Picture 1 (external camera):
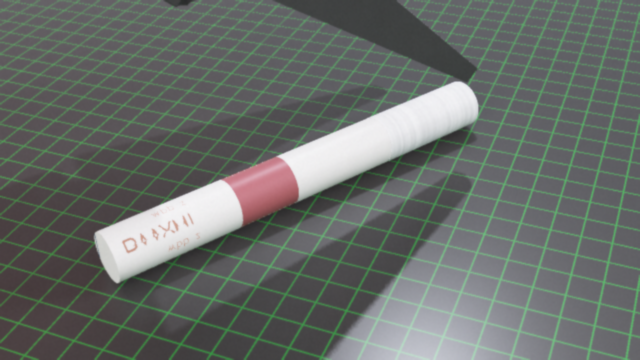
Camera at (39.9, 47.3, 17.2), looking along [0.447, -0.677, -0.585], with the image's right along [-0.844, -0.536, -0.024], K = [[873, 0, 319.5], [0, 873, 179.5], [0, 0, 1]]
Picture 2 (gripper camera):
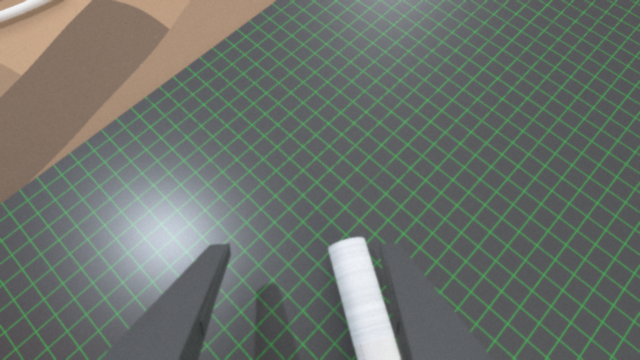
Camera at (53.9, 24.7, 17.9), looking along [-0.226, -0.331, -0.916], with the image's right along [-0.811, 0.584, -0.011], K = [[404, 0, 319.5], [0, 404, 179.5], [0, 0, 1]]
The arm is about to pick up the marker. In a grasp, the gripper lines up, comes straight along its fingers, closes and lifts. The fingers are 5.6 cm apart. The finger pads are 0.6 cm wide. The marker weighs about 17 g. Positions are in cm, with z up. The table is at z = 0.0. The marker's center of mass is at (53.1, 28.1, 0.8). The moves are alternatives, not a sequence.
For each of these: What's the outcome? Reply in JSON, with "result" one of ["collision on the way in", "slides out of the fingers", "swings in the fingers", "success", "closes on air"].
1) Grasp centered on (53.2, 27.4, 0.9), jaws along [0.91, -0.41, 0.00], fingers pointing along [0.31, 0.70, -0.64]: {"result": "success"}
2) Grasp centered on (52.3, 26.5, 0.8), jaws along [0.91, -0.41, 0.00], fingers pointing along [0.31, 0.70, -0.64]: {"result": "success"}
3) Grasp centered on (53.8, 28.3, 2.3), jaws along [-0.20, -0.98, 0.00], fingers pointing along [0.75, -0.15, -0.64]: {"result": "closes on air"}
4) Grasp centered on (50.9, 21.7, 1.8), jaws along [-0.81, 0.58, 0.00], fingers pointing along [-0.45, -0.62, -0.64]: {"result": "slides out of the fingers"}
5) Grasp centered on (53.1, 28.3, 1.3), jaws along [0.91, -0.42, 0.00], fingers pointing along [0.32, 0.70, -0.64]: {"result": "success"}
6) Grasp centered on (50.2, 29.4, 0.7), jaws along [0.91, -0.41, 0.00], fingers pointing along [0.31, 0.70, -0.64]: {"result": "collision on the way in"}
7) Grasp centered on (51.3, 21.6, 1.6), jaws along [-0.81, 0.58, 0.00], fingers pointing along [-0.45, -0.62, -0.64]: {"result": "slides out of the fingers"}
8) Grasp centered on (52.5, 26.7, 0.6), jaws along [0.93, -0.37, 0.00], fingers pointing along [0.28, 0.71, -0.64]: {"result": "success"}
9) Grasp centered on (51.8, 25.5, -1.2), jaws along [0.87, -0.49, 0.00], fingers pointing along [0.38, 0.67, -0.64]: {"result": "collision on the way in"}
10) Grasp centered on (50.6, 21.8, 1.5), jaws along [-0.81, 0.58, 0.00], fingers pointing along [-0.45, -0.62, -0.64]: {"result": "slides out of the fingers"}
